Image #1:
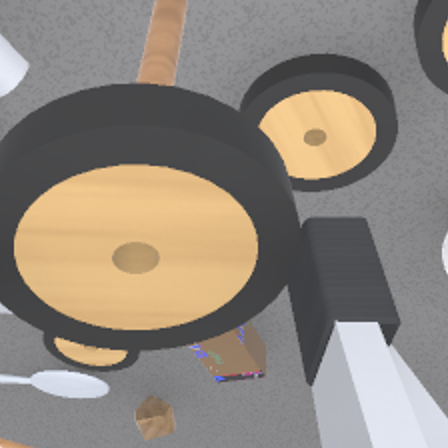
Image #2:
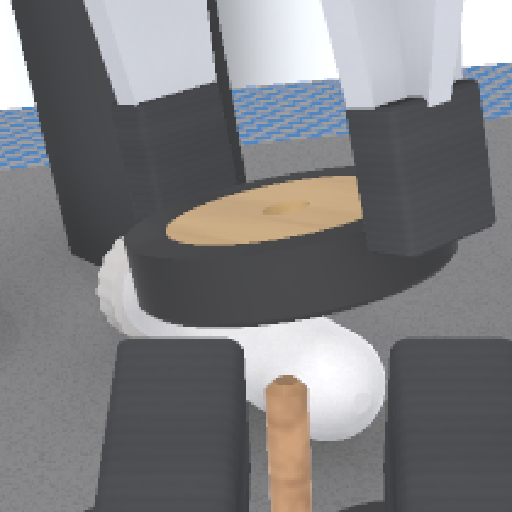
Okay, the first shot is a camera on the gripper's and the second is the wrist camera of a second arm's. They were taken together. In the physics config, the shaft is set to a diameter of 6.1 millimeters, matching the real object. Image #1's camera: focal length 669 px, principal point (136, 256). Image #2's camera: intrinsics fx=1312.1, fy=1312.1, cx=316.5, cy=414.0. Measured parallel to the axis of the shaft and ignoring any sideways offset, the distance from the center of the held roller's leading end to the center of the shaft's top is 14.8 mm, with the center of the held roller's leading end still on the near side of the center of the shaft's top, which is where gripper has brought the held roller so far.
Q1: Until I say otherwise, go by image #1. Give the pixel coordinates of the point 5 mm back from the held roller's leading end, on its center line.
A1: (136, 236)
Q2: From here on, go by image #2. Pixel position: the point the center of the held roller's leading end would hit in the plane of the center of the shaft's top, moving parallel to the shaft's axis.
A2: (301, 373)
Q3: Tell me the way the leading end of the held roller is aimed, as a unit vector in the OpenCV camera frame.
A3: [0.17, 0.91, 0.37]
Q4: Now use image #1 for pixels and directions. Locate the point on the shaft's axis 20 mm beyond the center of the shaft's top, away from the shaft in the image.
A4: (128, 223)
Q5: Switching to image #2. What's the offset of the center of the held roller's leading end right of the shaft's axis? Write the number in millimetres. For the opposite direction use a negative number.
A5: +2.3
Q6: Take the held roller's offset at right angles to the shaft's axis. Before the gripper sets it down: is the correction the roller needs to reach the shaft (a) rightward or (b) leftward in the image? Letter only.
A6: b
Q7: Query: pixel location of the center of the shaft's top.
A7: (285, 380)
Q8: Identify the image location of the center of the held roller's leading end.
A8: (298, 273)
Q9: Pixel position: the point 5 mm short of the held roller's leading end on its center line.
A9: (291, 237)
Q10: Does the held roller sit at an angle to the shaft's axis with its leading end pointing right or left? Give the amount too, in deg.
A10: 8 degrees right
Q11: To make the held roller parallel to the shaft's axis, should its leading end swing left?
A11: yes
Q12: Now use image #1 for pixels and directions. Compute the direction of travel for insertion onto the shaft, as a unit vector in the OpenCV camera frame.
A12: [0.14, -0.78, 0.61]
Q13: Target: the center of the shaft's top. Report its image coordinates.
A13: (147, 126)
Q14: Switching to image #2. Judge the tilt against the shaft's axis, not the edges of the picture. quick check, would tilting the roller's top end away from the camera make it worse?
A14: yes
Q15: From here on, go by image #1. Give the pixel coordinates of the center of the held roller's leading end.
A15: (136, 211)
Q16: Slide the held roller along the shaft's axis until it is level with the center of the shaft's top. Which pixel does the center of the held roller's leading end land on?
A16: (149, 142)
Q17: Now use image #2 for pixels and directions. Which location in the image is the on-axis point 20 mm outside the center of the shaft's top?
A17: (279, 242)
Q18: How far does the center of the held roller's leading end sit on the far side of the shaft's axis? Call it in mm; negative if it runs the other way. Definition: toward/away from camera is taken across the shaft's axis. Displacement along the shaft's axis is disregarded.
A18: +2.2
